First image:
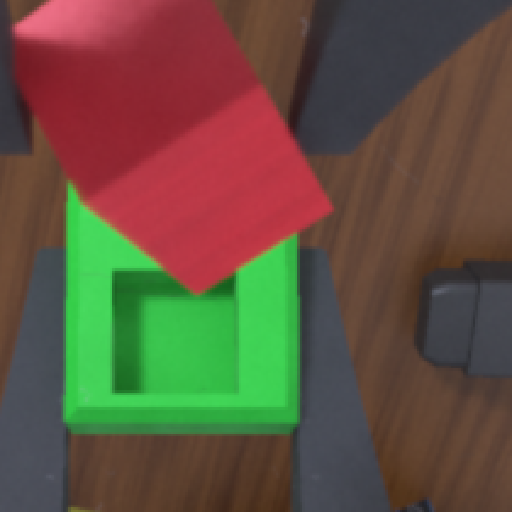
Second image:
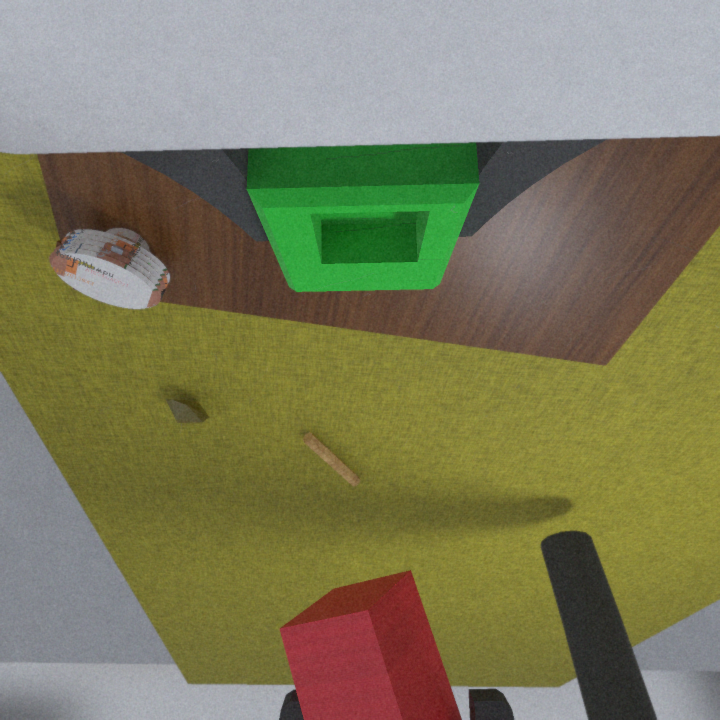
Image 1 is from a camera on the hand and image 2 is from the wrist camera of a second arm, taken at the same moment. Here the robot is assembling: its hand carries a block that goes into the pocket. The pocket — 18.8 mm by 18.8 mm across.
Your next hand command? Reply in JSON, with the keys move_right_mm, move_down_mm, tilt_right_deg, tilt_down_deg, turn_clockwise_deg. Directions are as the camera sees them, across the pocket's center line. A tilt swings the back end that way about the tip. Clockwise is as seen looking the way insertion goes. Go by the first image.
{"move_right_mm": -4.3, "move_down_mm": 1.7, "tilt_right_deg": 18, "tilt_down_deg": 0, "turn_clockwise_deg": 28}

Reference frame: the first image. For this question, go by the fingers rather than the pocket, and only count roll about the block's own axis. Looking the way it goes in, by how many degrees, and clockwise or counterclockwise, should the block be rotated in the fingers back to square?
It should be rotated 28.3° clockwise back to square.
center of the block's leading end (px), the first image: [227, 189]
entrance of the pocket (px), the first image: [174, 331]
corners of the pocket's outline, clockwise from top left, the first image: [111, 269], [238, 269], [238, 394], [110, 393]
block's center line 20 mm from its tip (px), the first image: [165, 113]
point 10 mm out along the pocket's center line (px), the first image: [175, 316]
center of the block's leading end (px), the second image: [348, 597]
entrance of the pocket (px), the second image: [369, 240]
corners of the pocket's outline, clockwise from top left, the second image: [310, 213], [430, 210], [417, 261], [321, 264]
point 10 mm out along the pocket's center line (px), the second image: [370, 294]
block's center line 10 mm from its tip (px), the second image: [370, 668]
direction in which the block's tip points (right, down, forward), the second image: [-0.32, -0.92, 0.23]
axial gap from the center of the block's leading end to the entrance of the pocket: 58.0 mm
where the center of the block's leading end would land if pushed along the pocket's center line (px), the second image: [345, 245]
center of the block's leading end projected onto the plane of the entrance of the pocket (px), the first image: [204, 319]
